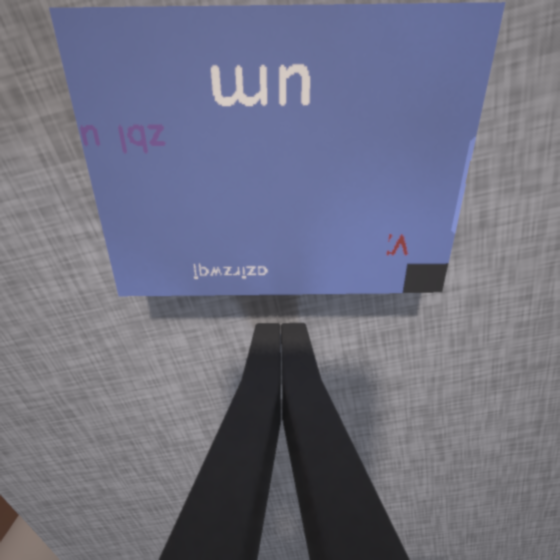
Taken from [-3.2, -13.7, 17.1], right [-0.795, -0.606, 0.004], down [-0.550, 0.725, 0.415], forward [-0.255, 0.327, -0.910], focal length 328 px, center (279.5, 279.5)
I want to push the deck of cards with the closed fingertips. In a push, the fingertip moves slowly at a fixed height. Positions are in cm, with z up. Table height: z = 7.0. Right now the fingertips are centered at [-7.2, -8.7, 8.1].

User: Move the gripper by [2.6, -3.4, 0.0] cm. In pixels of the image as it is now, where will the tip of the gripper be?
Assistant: [281, 216]

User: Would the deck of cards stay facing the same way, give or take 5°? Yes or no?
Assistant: Yes
